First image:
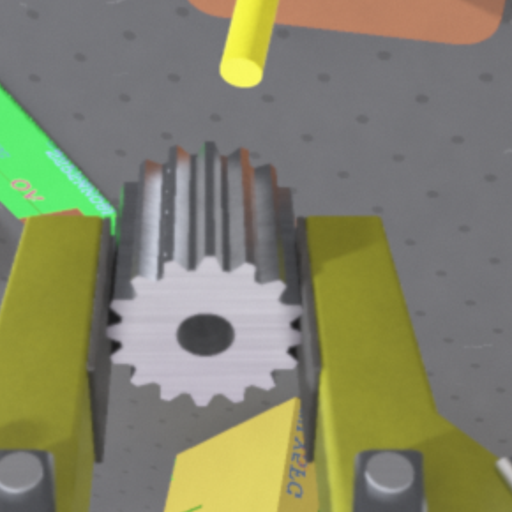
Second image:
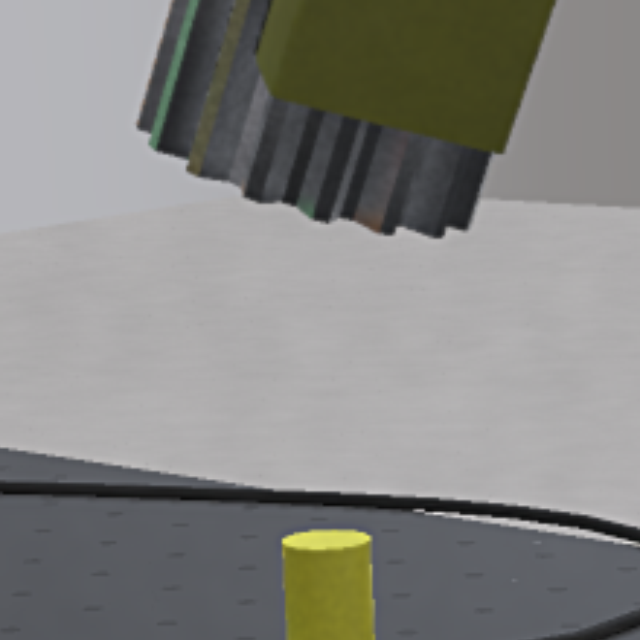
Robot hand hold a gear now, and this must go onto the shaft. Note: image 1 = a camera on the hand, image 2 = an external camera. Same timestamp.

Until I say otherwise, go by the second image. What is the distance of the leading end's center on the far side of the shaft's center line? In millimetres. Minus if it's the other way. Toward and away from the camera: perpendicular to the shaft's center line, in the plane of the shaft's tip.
0.3

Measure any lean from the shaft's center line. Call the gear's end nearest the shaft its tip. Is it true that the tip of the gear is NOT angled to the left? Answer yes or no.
no

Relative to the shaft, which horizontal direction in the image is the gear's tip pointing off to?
Left

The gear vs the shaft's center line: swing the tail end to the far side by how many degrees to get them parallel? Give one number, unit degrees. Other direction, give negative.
9.1

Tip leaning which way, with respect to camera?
Away from the camera.
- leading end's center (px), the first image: (205, 215)
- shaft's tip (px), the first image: (241, 72)
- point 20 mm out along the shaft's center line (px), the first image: (216, 177)
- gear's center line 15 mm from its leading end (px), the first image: (205, 286)
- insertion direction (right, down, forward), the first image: [0.19, -0.79, 0.58]
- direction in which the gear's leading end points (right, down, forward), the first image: [0.00, -0.59, 0.81]
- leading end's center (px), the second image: (305, 170)
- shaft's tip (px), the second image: (326, 539)
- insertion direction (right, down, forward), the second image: [0.06, 0.98, 0.18]
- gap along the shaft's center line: 26.5 mm
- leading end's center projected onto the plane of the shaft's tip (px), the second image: (321, 539)
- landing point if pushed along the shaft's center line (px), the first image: (239, 73)
